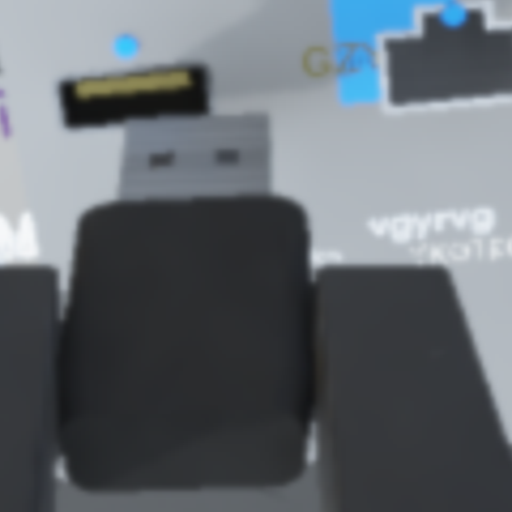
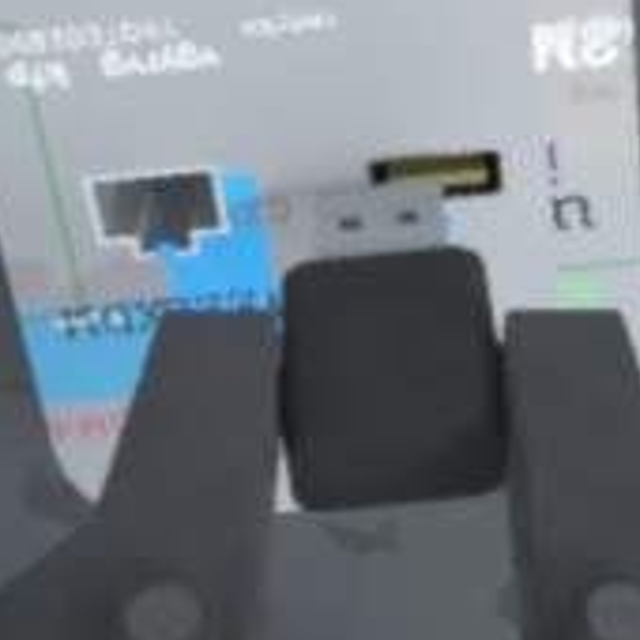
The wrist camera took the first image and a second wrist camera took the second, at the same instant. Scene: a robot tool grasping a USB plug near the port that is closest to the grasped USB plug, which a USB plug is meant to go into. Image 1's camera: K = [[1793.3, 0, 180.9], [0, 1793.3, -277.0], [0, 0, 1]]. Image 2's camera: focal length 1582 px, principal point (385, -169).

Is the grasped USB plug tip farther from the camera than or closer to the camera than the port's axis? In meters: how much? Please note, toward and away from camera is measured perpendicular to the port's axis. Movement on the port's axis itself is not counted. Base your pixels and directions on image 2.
0.001 m closer

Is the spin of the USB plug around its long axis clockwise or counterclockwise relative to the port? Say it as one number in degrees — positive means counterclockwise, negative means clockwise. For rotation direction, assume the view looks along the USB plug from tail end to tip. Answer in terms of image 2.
-1

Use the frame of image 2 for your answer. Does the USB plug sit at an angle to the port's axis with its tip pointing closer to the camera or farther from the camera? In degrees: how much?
1° farther

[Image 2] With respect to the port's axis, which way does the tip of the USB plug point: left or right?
left

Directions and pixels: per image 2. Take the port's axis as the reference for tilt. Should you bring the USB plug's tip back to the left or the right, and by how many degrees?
The right, 2°

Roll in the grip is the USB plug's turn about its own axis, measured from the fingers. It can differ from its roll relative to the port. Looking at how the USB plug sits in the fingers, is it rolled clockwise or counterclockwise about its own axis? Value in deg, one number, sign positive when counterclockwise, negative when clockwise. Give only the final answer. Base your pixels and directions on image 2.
5
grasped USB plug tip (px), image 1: (199, 136)
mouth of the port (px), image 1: (134, 98)
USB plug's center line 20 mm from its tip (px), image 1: (190, 308)
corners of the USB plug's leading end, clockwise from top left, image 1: (125, 118), (269, 110), (273, 154), (130, 161)
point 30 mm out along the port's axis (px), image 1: (123, 350)
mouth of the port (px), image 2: (436, 177)
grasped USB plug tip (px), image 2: (379, 203)
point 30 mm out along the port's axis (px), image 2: (447, 403)
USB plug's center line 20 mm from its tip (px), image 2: (388, 348)
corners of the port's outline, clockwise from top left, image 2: (368, 161), (499, 148), (503, 193), (374, 205)
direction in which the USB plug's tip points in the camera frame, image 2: [-0.04, -0.38, 0.92]
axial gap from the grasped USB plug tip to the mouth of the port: 0.005 m
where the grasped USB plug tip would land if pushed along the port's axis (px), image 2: (379, 173)
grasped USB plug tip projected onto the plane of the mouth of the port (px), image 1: (199, 102)
